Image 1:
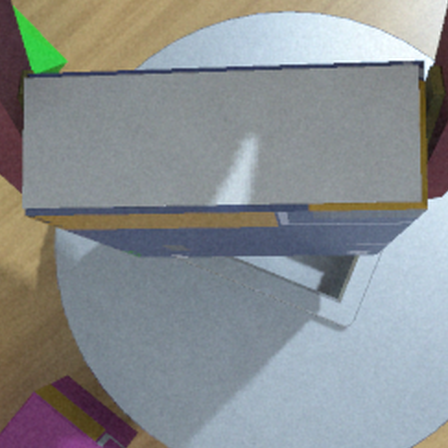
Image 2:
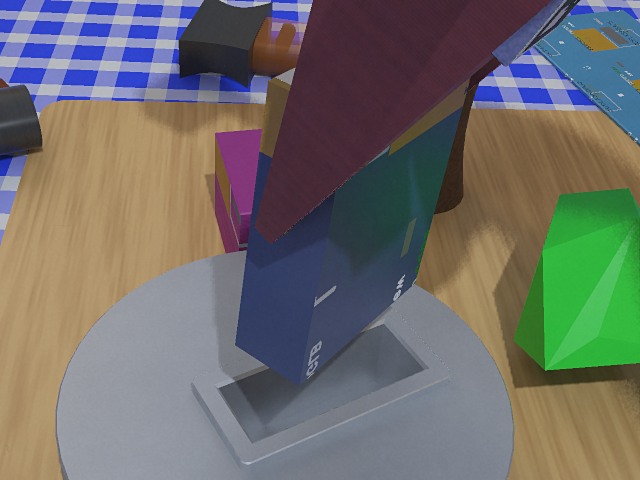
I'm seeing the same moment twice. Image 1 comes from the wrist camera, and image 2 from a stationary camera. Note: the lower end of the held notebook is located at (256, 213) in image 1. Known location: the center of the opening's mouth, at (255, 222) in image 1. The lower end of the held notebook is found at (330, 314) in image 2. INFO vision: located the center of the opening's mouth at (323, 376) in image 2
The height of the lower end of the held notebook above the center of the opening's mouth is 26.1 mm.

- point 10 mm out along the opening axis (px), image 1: (255, 219)
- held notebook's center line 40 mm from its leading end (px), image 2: (353, 200)
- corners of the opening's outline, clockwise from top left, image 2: (218, 385), (384, 321), (424, 367), (253, 440)
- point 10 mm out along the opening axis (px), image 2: (326, 353)
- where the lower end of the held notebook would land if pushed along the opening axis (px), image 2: (323, 376)
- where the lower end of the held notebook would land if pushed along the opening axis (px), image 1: (255, 222)
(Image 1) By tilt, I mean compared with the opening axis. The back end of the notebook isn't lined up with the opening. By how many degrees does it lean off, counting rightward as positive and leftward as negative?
-5°
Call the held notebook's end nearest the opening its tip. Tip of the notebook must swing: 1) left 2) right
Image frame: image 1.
1
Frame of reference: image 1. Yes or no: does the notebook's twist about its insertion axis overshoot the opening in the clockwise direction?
No
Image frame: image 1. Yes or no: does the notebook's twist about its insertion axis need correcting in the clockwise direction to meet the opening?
Yes
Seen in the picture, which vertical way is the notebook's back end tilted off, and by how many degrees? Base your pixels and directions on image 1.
Up, 2°
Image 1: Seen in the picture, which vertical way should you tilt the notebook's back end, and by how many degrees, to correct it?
Down, 2°
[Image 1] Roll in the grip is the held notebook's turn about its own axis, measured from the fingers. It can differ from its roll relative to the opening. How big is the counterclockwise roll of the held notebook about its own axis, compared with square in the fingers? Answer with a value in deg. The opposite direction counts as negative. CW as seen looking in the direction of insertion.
0
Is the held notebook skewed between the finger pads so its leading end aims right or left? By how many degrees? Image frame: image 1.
right, 4°
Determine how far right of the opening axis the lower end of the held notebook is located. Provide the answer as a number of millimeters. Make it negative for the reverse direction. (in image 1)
0.0
